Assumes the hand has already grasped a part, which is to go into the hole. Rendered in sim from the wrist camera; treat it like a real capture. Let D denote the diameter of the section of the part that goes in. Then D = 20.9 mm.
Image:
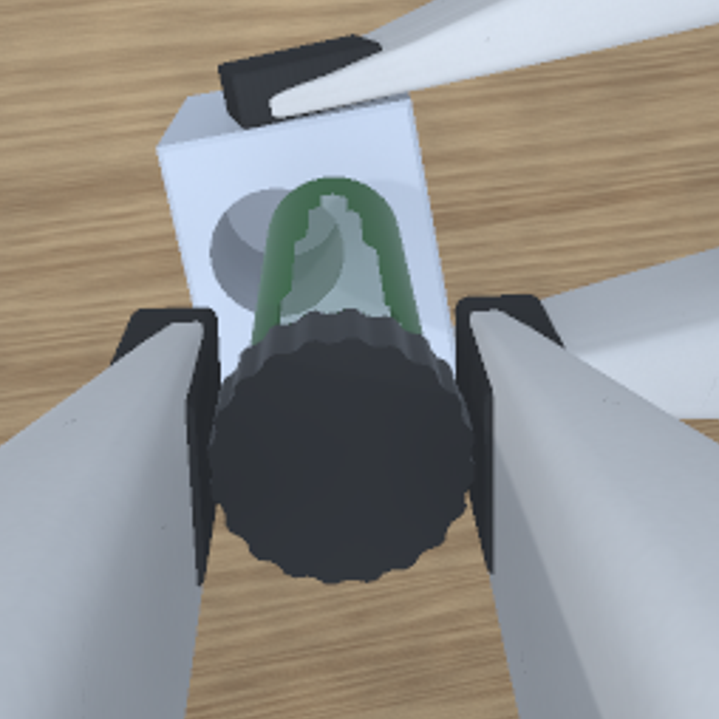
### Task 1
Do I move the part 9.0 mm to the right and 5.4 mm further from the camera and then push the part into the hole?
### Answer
Not yet. That move goes the wrong way. Move the part 9.0 mm to the left and 5.4 mm further from the camera. Then guide it straight in.
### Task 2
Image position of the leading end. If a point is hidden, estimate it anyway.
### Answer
[333, 239]
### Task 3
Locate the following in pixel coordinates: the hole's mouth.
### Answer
[277, 253]
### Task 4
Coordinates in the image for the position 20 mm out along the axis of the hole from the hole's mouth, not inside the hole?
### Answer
[272, 293]
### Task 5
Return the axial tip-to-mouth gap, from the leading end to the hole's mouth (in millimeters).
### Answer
8.8 mm
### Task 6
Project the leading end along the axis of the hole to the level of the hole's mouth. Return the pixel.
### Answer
[333, 224]
